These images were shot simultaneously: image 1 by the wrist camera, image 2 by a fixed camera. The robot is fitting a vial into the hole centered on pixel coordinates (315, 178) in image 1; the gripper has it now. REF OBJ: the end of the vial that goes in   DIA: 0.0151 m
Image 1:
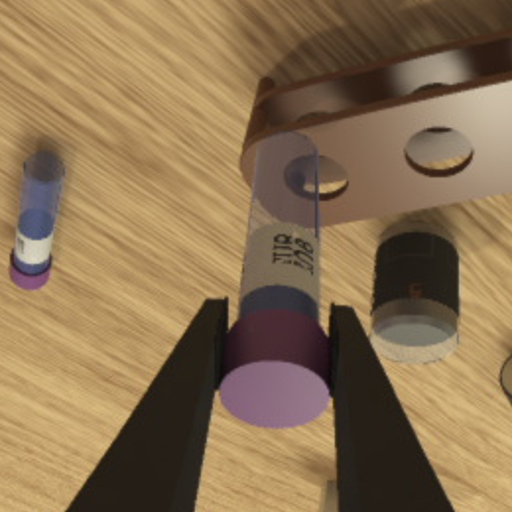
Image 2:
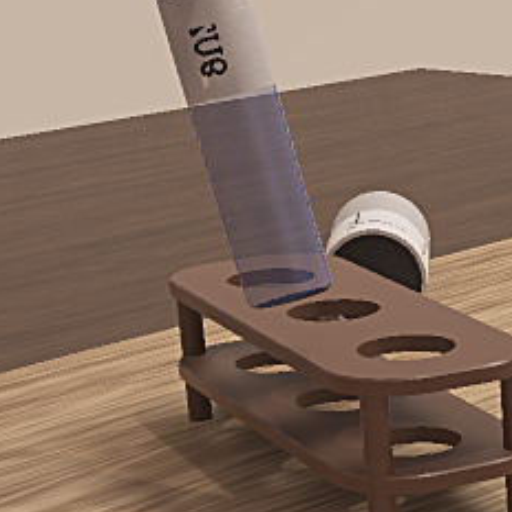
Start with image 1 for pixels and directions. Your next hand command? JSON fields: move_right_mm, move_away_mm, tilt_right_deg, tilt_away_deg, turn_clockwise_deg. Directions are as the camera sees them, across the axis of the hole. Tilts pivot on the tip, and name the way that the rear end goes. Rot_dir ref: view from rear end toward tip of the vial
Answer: {"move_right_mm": 8.1, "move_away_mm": 18.2, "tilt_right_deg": -5, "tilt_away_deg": 12, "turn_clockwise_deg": 0}
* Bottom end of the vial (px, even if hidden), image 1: [287, 155]
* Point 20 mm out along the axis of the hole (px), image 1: [307, 235]
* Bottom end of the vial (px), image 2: [291, 298]
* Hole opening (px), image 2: [406, 347]
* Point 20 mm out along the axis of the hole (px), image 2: [398, 237]
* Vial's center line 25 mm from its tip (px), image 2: [249, 157]
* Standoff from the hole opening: 11.5 mm
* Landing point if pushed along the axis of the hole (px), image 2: [297, 361]
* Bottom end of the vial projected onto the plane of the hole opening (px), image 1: [293, 124]
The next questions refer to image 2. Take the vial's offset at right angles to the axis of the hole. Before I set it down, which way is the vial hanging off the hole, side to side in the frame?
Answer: Left
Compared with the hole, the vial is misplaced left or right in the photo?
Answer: Left
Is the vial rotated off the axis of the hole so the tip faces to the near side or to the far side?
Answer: Near side
